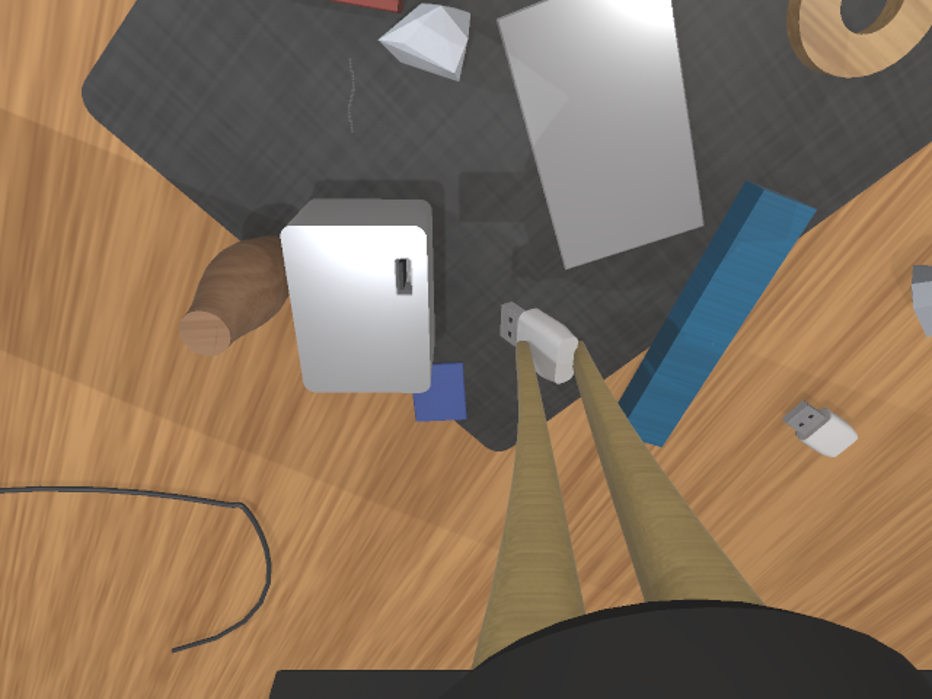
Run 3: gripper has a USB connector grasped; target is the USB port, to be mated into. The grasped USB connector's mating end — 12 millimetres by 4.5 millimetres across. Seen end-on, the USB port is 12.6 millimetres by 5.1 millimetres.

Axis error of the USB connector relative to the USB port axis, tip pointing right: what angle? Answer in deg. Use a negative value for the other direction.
-32

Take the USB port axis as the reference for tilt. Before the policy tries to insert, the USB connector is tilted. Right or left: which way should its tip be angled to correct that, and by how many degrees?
Right, 32 degrees

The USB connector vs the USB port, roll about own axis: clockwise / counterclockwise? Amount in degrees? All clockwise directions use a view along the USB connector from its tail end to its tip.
0°

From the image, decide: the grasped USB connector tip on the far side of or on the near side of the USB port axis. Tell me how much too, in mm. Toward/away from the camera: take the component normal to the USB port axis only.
far side, 12.2 mm

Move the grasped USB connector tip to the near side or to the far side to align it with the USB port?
near side

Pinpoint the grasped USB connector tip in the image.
[505, 318]

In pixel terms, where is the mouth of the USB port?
[403, 277]

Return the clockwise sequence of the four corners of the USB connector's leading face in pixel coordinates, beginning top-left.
[501, 304], [512, 301], [510, 332], [499, 335]

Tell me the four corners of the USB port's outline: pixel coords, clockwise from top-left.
[394, 259], [410, 259], [412, 295], [396, 295]

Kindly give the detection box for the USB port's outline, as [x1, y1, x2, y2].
[394, 259, 412, 295]

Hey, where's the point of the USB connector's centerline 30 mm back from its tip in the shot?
[563, 358]

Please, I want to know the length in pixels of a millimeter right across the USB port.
3.0

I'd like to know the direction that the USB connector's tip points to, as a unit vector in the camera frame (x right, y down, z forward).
[-0.53, -0.44, 0.73]

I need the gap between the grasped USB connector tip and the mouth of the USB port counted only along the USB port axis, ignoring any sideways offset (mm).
2.7 mm

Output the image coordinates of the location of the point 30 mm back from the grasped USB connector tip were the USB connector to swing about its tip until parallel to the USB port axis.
[512, 363]

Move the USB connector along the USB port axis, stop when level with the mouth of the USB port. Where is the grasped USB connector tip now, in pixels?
[505, 315]
